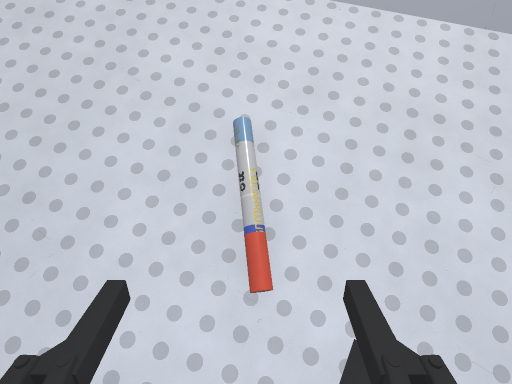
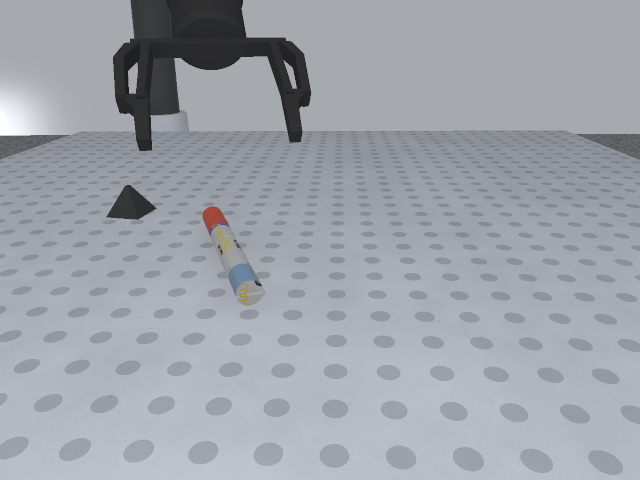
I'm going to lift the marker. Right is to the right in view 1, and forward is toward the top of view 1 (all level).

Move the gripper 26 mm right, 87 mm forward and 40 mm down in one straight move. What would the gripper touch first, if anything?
Nothing

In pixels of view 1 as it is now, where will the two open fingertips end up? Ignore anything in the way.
(204, 170) and (351, 170)
